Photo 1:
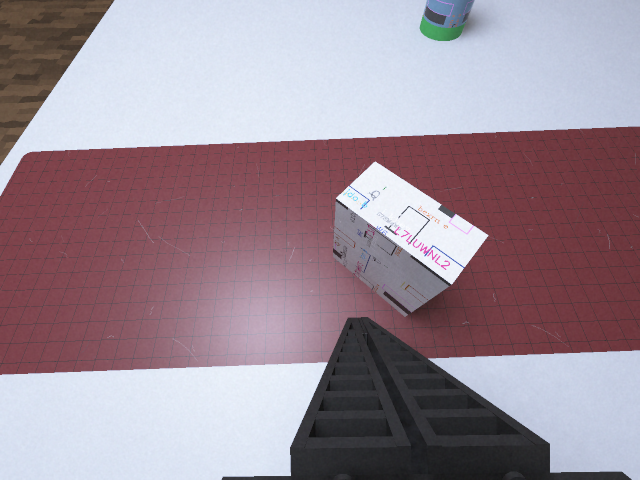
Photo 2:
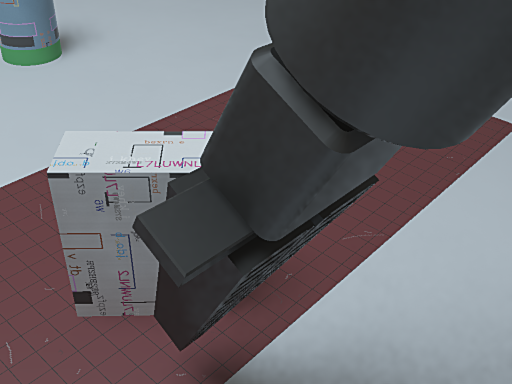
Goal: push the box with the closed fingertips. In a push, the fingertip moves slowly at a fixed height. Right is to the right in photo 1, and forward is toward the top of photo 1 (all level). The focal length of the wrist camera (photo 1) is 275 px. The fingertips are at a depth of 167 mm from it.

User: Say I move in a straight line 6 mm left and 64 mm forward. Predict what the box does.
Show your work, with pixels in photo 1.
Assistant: The push goes from [358, 331] to [344, 236].
In photo 1, it goes mostly up.
The center of mass is at [391, 248]. Projected to the push's height, it's at [389, 253].
The push's line passes left of the center of mass.
Pushing up, left of the center of mass, turns it clockwise.
Answer: It slides, and turns clockwise by about 20° (seen from above).

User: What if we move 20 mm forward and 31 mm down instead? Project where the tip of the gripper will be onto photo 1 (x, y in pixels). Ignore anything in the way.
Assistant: [352, 309]

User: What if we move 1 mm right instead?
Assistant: [360, 331]
